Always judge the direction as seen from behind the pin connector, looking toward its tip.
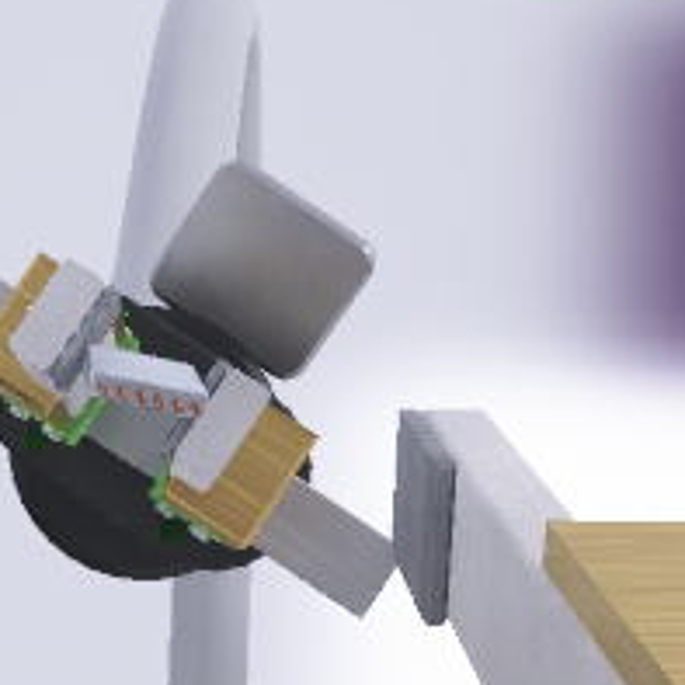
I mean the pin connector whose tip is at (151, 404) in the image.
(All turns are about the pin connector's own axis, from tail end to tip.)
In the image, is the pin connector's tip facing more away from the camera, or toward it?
Toward
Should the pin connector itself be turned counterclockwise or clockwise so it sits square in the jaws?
Counterclockwise
